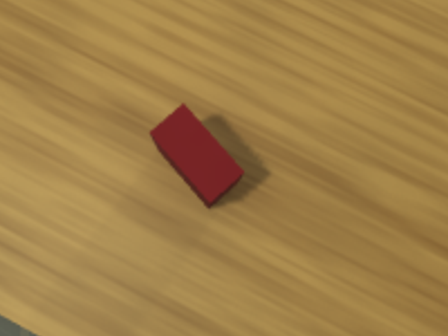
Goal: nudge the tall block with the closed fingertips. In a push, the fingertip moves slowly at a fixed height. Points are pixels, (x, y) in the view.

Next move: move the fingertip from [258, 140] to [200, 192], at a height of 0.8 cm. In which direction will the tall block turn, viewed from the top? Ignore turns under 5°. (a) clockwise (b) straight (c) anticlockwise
a
